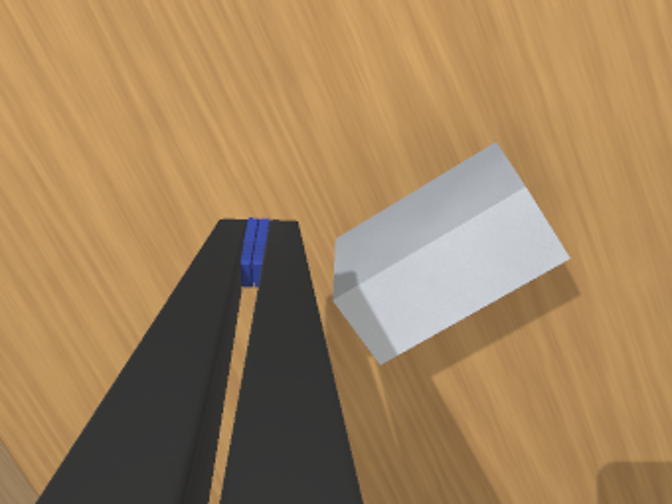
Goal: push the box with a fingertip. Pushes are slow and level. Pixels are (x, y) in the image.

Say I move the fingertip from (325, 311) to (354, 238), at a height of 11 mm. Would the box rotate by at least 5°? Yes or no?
Yes
